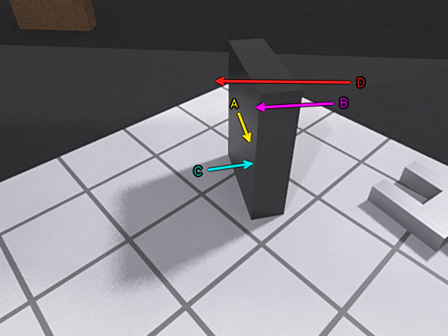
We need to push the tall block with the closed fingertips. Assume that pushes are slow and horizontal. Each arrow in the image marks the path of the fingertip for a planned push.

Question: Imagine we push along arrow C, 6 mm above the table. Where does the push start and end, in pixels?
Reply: From (208, 169) to (250, 163)

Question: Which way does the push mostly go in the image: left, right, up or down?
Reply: right

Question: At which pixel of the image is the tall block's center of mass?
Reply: (256, 129)

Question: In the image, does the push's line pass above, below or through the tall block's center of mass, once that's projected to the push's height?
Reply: Above it

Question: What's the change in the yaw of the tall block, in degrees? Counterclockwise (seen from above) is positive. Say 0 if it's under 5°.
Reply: -21
